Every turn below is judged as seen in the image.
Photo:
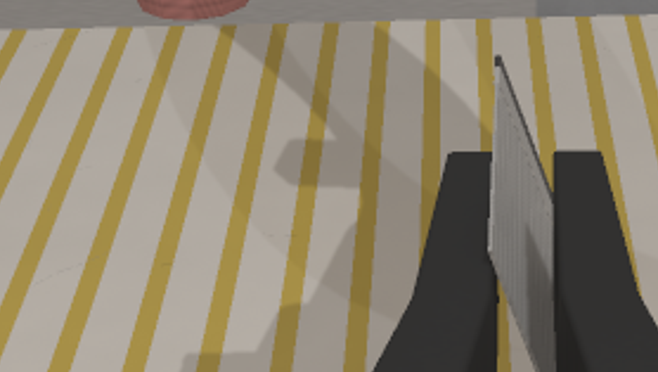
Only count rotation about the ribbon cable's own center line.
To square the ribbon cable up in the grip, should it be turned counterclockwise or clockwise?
clockwise
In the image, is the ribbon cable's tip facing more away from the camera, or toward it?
away
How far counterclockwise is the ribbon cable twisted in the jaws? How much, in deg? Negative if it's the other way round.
19
